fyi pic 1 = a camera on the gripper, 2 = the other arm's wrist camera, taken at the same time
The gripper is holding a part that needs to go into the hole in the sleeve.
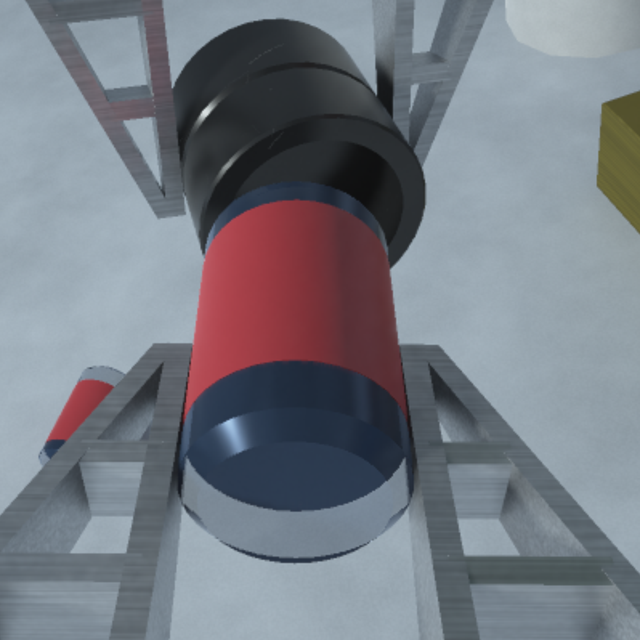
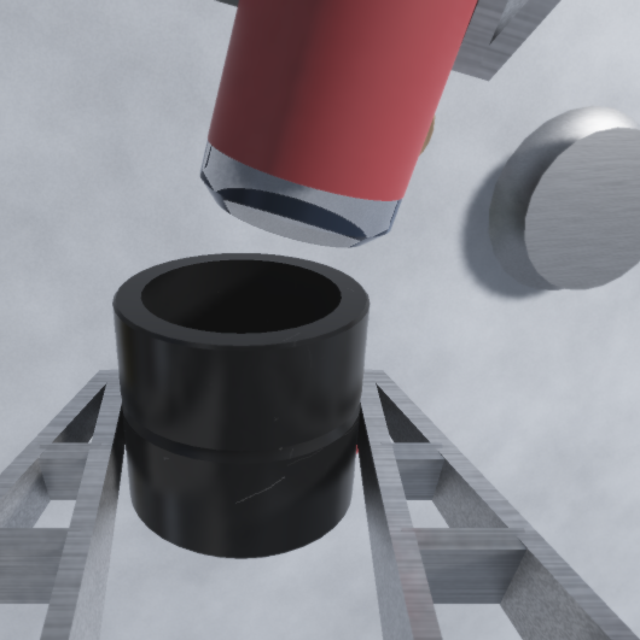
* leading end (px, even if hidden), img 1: [296, 248]
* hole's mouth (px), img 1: [315, 221]
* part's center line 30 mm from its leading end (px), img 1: [295, 437]
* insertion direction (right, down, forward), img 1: [-0.24, -0.66, 0.71]
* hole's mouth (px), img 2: [241, 291]
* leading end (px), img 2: [290, 215]
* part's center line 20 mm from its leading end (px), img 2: [350, 18]
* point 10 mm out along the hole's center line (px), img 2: [241, 211]
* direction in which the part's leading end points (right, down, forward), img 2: [-0.25, 0.85, 0.46]
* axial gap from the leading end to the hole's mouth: 10.6 mm
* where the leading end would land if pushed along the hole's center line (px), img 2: [287, 305]
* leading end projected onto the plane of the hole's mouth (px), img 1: [275, 199]
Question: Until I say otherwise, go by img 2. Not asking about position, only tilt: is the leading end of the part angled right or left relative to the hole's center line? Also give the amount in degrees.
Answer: left, 15°
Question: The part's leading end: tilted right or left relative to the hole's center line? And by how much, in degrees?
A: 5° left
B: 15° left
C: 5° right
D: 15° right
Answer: B
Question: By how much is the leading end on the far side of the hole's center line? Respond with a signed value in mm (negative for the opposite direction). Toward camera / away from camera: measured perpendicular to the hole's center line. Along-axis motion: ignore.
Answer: -4.2
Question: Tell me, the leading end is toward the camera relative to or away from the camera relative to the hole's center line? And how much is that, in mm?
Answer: toward, 4.2 mm
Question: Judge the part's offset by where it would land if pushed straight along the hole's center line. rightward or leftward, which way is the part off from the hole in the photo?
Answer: rightward
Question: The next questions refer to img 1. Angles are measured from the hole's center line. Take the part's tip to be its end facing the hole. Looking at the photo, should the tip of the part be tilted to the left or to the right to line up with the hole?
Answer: To the left.
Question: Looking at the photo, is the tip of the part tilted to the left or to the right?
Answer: To the right.
